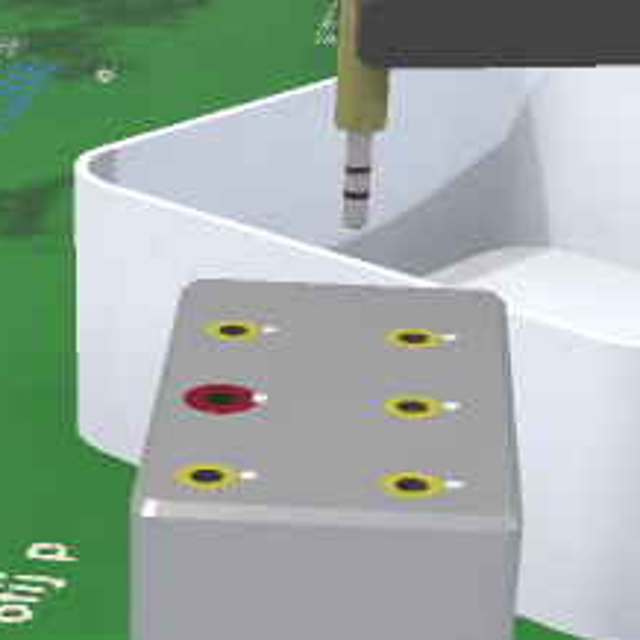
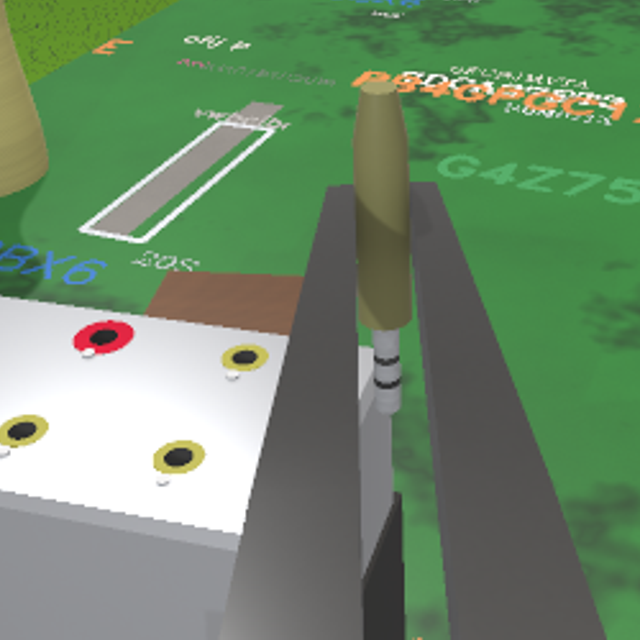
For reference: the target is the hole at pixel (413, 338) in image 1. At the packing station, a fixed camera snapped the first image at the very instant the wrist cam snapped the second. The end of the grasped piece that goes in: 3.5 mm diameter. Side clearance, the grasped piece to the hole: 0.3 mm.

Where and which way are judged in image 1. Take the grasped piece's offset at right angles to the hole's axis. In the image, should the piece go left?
No
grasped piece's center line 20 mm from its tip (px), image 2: [384, 274]
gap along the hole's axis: 6.0 mm
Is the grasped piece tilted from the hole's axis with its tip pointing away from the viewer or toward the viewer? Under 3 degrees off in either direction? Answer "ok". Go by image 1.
ok
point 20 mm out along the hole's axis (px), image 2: [169, 324]
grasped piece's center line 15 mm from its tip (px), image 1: [360, 118]
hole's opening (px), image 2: [178, 457]
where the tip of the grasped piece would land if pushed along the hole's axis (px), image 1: [352, 267]
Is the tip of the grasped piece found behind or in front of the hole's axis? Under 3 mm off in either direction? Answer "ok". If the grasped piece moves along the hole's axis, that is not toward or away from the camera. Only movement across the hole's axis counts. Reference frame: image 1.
behind
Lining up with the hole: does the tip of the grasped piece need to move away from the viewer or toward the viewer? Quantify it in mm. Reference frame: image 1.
27.0 mm toward
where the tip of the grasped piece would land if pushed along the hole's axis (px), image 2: [389, 448]
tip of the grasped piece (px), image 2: [388, 408]
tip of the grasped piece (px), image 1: [354, 225]
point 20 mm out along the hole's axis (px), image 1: [422, 188]
